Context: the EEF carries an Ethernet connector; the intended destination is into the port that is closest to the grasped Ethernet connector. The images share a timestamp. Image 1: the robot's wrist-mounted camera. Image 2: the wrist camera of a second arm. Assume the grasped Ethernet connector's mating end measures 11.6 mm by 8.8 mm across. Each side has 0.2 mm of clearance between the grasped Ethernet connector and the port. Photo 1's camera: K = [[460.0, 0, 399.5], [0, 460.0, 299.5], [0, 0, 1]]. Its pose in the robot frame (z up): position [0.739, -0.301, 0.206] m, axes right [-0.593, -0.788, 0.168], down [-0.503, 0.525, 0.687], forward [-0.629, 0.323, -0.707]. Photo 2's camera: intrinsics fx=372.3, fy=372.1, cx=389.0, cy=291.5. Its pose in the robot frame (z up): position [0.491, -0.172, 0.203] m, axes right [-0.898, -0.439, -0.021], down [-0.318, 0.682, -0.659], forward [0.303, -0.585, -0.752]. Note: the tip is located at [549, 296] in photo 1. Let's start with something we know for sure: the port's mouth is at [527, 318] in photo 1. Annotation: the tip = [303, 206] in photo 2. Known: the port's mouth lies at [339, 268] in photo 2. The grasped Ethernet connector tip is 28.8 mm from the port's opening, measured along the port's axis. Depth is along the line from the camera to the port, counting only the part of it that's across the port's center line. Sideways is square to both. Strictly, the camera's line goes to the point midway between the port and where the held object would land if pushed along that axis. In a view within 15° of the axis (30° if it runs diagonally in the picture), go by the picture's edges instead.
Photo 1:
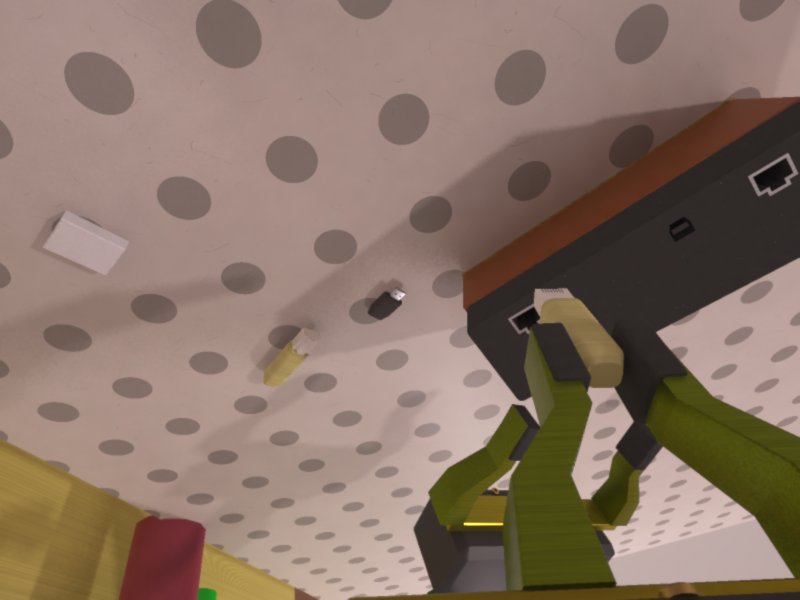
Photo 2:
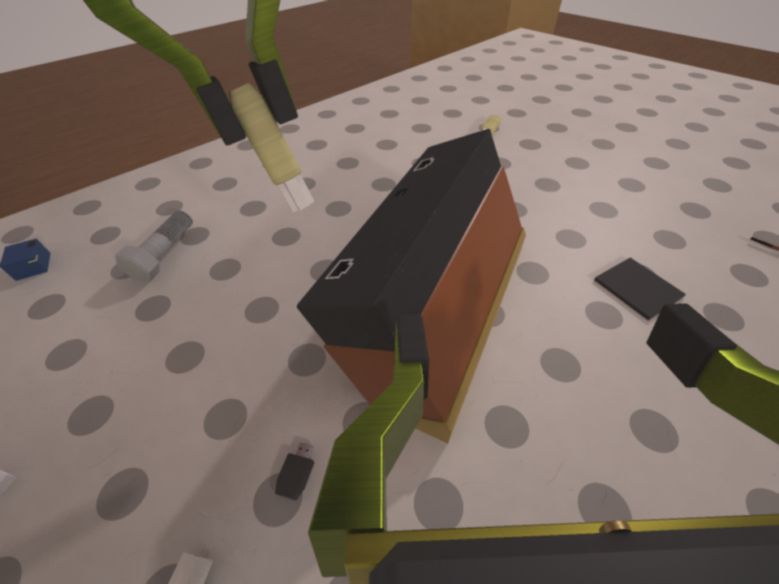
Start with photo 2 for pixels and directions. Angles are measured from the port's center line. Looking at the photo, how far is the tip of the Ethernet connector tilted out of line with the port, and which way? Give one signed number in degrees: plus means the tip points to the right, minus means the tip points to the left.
-5°

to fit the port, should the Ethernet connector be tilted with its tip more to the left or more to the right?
right

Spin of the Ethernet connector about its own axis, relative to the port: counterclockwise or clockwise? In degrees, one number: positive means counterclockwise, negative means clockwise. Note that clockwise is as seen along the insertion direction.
-36

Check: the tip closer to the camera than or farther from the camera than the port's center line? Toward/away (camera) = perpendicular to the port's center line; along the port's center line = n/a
farther

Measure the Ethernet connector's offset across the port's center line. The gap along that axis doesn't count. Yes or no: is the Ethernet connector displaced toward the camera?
No

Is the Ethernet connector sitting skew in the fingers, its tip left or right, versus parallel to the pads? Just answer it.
right
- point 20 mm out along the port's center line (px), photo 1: [533, 338]
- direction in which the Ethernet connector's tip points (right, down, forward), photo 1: [0.04, -0.38, 0.92]
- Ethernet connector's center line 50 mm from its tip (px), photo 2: [246, 101]
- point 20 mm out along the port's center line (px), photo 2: [317, 235]
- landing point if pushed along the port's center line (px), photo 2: [333, 252]
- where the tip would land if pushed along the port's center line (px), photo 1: [538, 272]
